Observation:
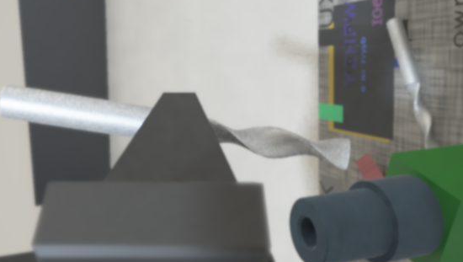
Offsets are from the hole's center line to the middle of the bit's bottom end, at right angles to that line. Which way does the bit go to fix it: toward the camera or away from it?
Away from the camera, 23.7 mm.
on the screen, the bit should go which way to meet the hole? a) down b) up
a
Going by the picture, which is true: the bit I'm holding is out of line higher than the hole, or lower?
higher
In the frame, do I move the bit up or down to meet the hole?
down
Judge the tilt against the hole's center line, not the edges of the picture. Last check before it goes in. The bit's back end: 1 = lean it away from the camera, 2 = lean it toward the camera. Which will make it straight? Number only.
2
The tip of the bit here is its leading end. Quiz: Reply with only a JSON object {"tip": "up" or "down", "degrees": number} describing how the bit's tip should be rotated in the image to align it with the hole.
{"tip": "up", "degrees": 16}
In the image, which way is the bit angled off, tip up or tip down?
Tip down
